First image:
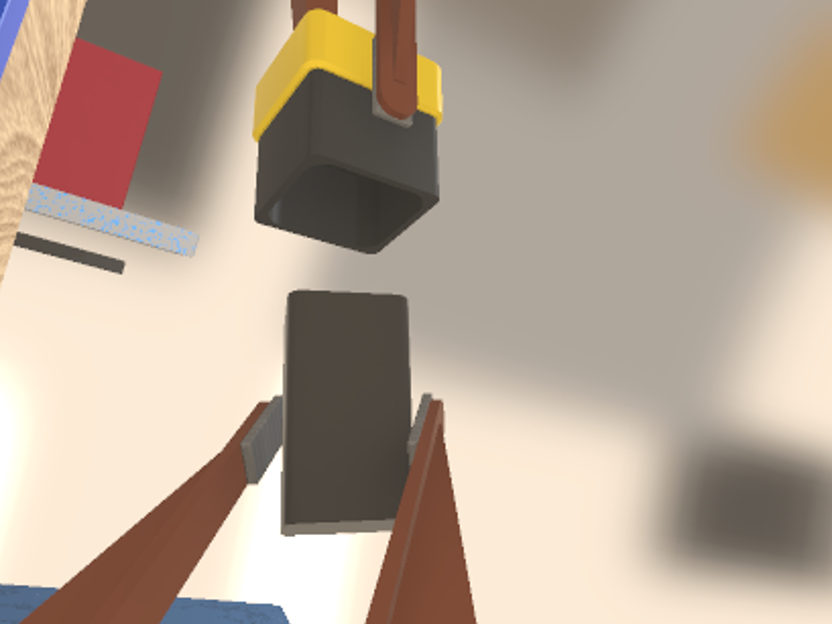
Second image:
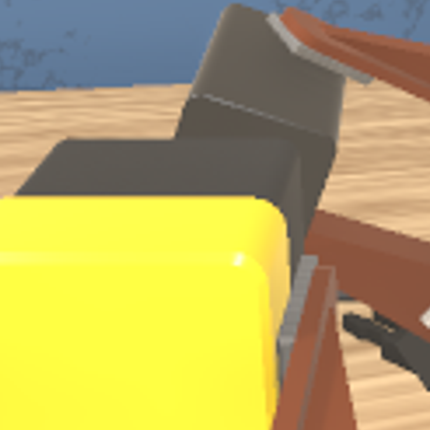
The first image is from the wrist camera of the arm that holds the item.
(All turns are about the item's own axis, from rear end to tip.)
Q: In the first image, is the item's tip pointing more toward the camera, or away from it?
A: Away

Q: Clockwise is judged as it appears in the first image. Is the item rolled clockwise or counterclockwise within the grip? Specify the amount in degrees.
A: 20° clockwise

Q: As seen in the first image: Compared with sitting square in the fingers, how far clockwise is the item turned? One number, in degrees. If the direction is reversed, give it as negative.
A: 20
